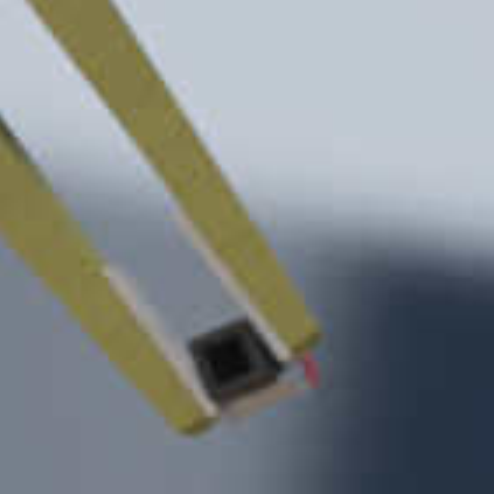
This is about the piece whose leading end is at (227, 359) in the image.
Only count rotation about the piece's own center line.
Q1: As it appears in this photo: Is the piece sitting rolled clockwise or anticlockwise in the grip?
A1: Clockwise
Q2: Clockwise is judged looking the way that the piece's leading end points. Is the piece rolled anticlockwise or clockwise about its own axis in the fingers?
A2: Anticlockwise
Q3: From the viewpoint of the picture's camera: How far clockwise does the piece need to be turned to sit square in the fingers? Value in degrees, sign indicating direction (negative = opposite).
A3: -14.5
